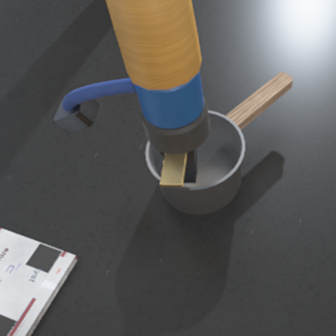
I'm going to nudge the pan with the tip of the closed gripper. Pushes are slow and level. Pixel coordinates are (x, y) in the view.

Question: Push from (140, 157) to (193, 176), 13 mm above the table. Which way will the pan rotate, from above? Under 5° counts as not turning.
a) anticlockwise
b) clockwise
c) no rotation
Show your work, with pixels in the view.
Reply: In the view, it goes mostly right.
The center of mass is at (203, 162). Projected to the push's height, it's at (204, 169).
The push's line passes below the center of mass.
Pushing right, below the center of mass, turns it counterclockwise.
Answer: a
